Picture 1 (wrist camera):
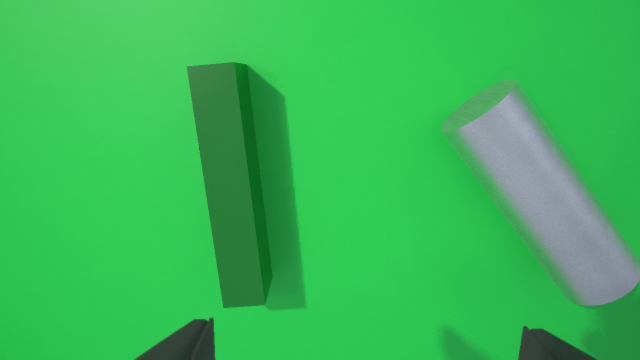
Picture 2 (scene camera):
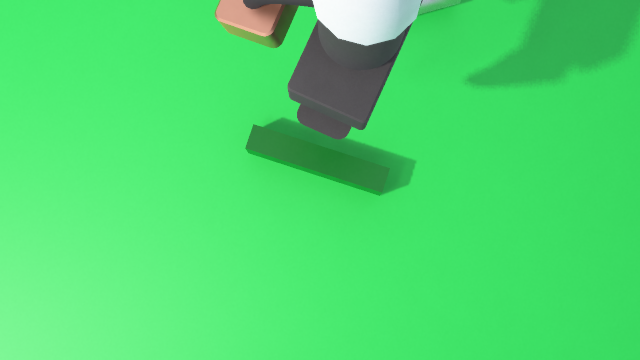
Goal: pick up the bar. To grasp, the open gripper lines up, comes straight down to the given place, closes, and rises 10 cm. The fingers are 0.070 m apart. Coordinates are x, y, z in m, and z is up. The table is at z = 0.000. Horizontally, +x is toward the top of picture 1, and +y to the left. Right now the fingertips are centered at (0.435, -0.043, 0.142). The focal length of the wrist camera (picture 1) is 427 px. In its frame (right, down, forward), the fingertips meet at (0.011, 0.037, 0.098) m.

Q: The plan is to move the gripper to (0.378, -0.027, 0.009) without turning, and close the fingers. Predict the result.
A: A finger hits the bar on the way in.

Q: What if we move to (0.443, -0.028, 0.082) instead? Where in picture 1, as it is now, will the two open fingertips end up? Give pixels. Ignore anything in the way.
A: (213, 222) and (406, 227)
